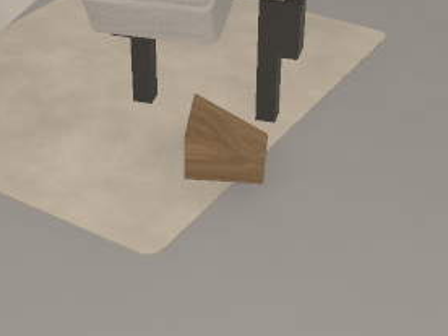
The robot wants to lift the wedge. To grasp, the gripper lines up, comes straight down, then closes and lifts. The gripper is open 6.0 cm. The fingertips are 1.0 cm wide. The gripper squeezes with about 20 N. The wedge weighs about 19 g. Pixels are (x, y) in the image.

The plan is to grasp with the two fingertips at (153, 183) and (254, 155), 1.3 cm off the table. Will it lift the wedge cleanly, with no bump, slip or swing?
No
